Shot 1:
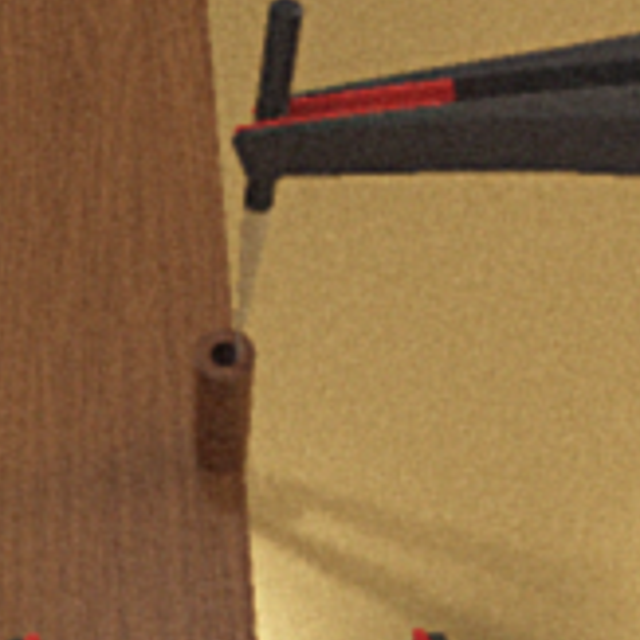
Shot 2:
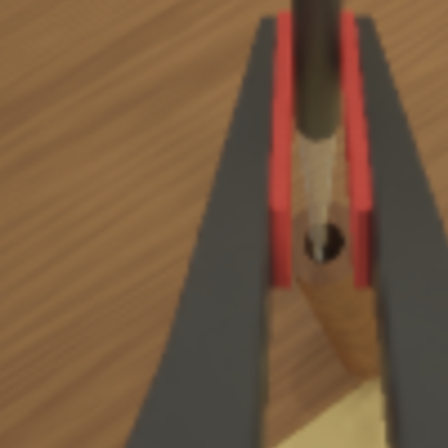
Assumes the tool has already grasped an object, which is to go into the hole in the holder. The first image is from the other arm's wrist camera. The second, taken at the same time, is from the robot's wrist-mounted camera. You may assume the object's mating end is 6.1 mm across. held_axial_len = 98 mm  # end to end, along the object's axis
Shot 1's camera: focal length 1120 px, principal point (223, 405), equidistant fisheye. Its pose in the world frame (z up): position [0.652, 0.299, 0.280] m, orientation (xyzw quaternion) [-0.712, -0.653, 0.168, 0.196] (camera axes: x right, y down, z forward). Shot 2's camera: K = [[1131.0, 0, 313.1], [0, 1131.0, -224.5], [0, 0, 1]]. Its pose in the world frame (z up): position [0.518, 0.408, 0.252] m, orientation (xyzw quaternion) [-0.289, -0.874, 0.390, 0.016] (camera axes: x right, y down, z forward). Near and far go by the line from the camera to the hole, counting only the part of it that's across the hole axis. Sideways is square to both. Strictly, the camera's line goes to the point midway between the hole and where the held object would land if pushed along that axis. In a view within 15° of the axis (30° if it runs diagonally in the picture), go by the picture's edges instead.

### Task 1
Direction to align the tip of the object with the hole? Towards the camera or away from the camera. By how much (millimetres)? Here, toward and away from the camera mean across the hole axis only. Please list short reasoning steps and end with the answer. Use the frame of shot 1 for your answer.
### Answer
Shot 1: tip at (235, 359), hole at (225, 354)
Shot 2: tip at (318, 259), hole at (324, 242)
Let g be the gap along the axis, d the offset away from shot 1's camera, and s the offset to the right in shot 1
s ≈ 2.6 mm
In shot 1 it looks -1.3 mm out along the axis: 0.54 g + 0.84 d - 0.01 s = -1.3
In shot 2 it looks -2.2 mm across the axis (right is positive): 1.0 d = -2.2
Solving: g = 1.1 mm, d = -2.2 mm
Final answer: 2.2 mm away

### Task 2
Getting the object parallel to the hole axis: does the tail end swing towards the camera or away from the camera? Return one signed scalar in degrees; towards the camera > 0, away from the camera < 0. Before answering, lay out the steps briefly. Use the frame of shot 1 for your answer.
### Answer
If it were straight, the object would be seen about 32° from end-on
It's seen about 43° from end-on
Its tail end leans 43 - 32 = 11° away from the camera, so its tip points towards the camera
Final answer: 11

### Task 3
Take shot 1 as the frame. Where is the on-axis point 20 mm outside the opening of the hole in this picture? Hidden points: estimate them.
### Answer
(226, 307)

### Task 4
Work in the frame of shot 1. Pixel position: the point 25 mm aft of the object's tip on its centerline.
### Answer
(246, 285)

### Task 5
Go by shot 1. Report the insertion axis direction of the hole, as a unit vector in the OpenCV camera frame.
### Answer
[-0.02, 0.50, 0.87]

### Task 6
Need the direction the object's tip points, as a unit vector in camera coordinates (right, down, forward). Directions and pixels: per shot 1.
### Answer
[-0.09, 0.64, 0.76]

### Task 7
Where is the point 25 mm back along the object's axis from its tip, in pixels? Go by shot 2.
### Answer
(317, 195)

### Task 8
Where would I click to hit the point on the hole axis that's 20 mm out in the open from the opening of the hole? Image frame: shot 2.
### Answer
(301, 194)

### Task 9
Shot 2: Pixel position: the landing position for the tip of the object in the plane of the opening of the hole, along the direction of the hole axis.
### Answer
(319, 261)

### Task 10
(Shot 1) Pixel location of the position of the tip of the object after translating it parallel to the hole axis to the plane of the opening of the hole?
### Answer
(235, 362)
